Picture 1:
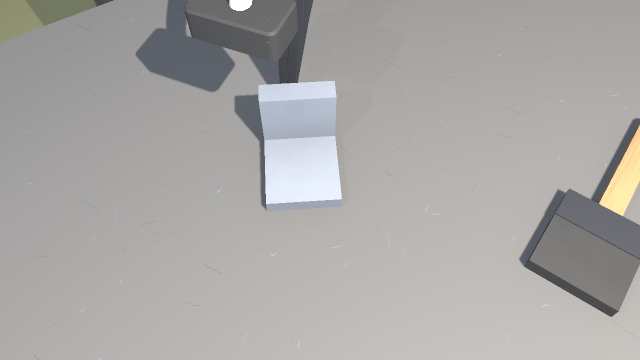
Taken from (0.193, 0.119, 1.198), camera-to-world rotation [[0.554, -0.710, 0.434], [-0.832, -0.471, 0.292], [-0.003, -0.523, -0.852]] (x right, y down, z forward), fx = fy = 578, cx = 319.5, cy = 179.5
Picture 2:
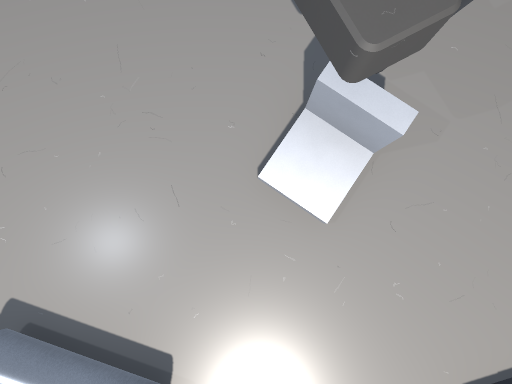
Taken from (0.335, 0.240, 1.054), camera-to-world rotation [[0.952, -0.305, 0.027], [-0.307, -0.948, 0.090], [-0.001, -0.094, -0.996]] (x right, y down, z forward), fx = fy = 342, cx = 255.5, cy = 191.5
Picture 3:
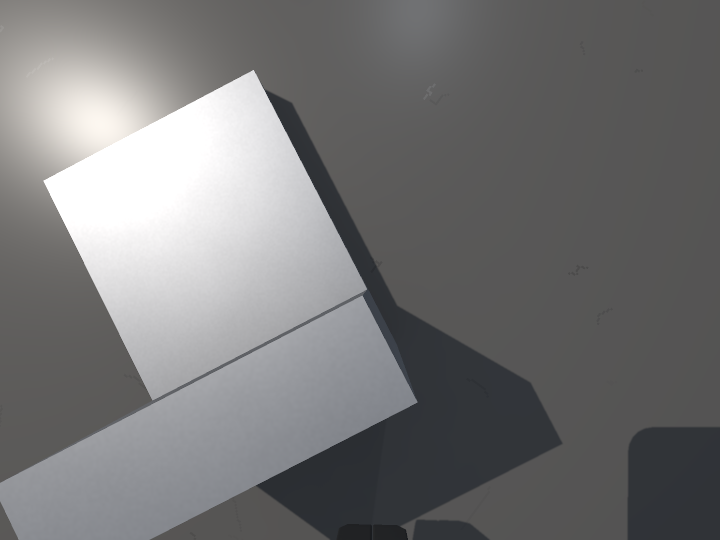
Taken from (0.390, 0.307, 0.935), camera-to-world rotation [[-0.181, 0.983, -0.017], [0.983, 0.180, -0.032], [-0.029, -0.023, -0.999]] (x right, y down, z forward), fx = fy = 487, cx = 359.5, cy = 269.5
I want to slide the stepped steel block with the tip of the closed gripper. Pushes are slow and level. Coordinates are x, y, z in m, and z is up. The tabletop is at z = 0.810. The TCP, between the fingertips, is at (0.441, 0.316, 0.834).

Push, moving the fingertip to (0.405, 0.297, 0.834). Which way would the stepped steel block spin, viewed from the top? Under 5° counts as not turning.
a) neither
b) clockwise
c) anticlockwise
c

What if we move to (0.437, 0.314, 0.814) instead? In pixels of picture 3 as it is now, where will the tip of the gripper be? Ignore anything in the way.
(366, 477)

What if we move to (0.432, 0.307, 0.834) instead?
(335, 481)

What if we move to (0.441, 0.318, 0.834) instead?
(381, 537)
